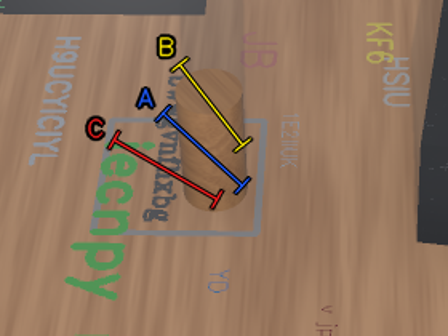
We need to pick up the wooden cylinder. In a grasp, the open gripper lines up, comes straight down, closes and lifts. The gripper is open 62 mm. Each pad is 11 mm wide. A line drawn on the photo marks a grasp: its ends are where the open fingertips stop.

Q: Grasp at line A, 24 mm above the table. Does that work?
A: Yes.
